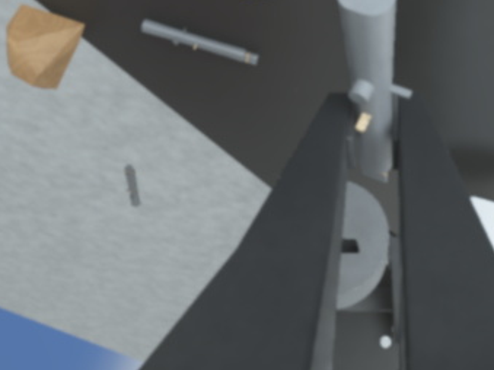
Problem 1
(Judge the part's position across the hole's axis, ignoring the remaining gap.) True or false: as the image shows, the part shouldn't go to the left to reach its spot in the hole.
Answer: False
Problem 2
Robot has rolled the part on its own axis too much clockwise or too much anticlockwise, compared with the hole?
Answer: clockwise
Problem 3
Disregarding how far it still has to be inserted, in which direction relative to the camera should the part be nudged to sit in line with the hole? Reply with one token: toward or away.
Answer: toward
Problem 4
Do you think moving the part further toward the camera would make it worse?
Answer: No
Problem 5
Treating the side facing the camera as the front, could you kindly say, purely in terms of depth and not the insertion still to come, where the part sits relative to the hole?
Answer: Behind it
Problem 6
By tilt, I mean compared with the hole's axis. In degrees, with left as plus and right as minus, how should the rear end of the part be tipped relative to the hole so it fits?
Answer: -2°
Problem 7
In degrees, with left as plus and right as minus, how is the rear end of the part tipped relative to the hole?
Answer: +2°
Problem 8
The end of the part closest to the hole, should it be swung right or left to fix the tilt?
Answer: It should be swung left.
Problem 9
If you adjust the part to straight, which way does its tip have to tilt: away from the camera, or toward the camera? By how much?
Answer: Toward the camera, 3 degrees
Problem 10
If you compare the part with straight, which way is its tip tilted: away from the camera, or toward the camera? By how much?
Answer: Away from the camera, 3 degrees
